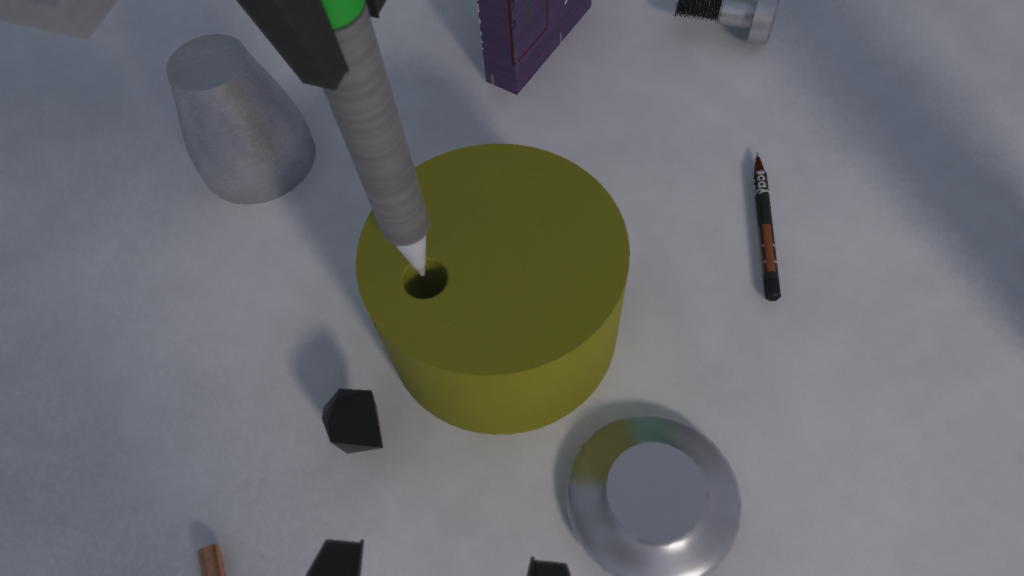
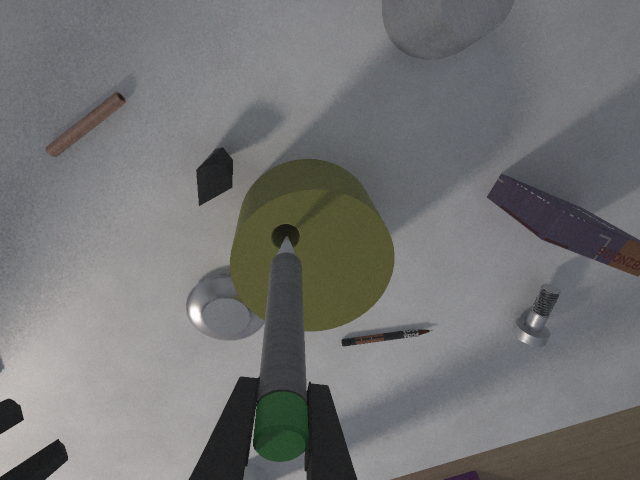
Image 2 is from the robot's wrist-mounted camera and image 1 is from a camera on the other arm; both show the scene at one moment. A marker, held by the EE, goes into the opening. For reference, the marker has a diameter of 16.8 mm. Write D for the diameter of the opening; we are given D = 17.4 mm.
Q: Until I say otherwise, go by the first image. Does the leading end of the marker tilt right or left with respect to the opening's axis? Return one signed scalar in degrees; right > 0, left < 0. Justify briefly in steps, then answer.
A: Leading end at [422, 274]
50 mm back along its center line: [396, 198]
If it were straight, that would be at [397, 194]
The difference has a component of 2.8 px left
At about 3.12 px/mm, that's 2.8 / 3.12 = 0.9 mm
Its rear end leans asin(0.9 / 50) = 1° that way, so its leading end points right
So: 1
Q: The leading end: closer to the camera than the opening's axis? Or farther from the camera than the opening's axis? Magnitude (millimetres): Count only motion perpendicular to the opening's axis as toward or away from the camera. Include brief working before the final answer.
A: The first image: leading end at [422, 274], opening at [425, 278]
The second image: leading end at [286, 237], opening at [286, 237]
Let g be the gap along the axis, d the offset away from the first image's camera, and s the offset to the right in the first image
s ≈ -0.4 mm
In the first image it looks 1.8 mm out along the axis: 0.53 g + 0.85 d = 1.8
In the second image it looks 0.2 mm out along the axis: 0.45 g - 0.43 d + 0.78 s = 0.2
Solving: g = 2.0 mm, d = 0.9 mm
So: Farther, 0.9 mm
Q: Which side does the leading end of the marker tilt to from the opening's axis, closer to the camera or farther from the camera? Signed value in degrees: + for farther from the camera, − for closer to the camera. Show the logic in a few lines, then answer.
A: If it were straight, the marker would be seen about 33° from end-on
It's seen about 31° from end-on
Its rear end leans 33 - 31 = 2° closer to the camera, so its leading end points farther from the camera
So: 2
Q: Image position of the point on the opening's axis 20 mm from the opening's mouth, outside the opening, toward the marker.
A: [416, 250]
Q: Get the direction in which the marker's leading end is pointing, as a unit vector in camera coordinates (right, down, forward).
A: [0.06, 0.47, 0.88]
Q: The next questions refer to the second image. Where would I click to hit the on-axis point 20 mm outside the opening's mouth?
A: [286, 252]
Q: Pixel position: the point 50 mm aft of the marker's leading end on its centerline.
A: [285, 282]
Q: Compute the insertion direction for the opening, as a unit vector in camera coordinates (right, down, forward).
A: [-0.09, -0.46, 0.88]
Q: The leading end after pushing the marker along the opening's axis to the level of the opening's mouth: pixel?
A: [286, 235]
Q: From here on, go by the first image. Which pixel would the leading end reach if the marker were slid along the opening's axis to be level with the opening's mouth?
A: [423, 276]
